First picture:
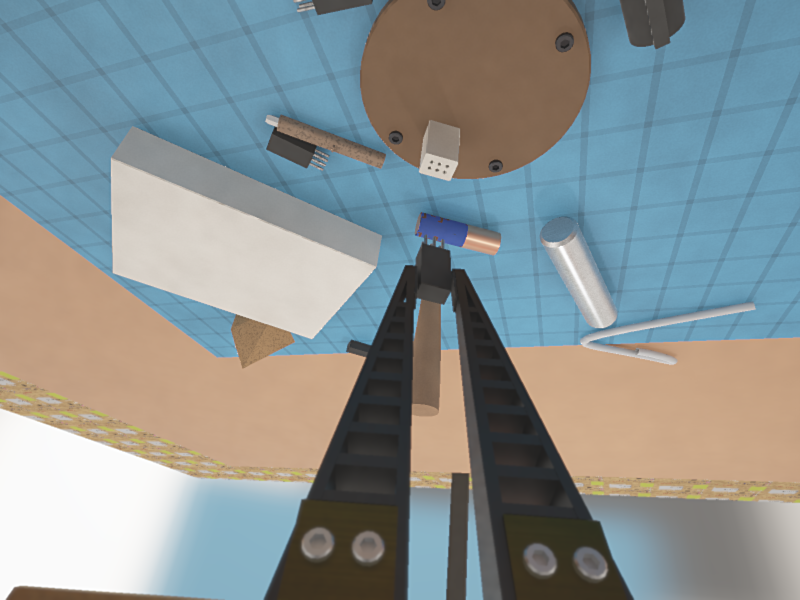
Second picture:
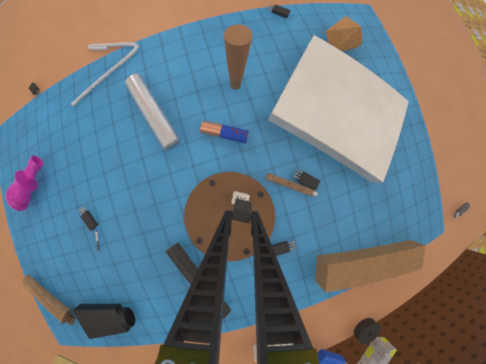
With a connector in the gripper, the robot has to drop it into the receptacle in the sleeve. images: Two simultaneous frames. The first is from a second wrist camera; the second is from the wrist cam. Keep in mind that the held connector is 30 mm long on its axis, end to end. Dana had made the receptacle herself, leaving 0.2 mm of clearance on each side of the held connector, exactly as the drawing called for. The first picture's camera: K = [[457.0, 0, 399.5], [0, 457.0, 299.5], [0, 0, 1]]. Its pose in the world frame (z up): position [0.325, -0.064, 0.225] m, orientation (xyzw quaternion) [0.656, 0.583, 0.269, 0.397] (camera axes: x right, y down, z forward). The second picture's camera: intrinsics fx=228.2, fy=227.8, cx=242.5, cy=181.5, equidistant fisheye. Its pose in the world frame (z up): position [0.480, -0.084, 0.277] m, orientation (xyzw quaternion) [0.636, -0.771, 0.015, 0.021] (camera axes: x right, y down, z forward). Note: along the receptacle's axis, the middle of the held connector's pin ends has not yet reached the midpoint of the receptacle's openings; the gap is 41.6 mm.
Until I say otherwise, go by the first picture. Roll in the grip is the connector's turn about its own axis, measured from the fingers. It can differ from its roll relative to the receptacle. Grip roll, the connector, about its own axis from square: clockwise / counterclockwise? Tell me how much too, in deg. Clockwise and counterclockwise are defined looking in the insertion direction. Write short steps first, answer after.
Across its tip, its midline runs from (423, 238) to (442, 244)
Square in the fingers, that would run from (422, 240) to (442, 242)
So it's rolled about 13° clockwise
Final answer: Clockwise, 13°
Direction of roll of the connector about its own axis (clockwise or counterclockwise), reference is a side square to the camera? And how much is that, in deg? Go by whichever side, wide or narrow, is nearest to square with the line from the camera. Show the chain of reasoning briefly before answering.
Across its tip, its midline runs from (423, 238) to (442, 244)
Square to the camera, that would run from (422, 241) to (442, 241)
So it's rolled about 19° clockwise
Final answer: Clockwise, 19°
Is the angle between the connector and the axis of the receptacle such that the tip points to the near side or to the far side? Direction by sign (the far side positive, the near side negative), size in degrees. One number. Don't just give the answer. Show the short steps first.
If it were straight, the connector would be seen about 50° from end-on
It's seen about 38° from end-on
Its tail end leans 50 - 38 = 12° to the near side, so its tip points to the far side
Final answer: 12
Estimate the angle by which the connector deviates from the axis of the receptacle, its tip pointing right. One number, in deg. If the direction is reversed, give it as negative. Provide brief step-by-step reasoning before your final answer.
Tip at (432, 241)
30 mm back along its center line: (432, 293)
If it were straight, that would be at (426, 304)
The difference has a component of 4.6 px right
At about 2.79 px/mm, that's 4.6 / 2.79 = 1.6 mm
Its tail end leans asin(1.6 / 30) = 3° that way, so its tip points left
Final answer: -3
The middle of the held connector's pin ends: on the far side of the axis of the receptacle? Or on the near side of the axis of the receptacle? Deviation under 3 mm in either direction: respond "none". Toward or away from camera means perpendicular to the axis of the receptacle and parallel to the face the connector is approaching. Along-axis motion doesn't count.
none
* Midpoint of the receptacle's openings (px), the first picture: (438, 167)
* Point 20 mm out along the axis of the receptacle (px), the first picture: (435, 199)
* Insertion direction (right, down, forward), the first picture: [0.11, -0.83, 0.54]
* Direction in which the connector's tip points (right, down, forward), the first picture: [0.05, -0.71, 0.71]
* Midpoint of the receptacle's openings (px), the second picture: (240, 199)
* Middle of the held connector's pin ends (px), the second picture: (242, 201)
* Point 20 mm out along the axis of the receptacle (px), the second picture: (241, 201)
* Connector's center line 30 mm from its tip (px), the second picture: (241, 215)
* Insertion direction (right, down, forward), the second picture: [-0.05, 0.00, 1.00]
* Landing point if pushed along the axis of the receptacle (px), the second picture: (240, 197)
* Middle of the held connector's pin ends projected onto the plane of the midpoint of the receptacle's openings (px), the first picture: (439, 170)
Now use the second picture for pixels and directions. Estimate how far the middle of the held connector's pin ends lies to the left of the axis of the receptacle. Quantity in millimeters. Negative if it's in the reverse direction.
0.6
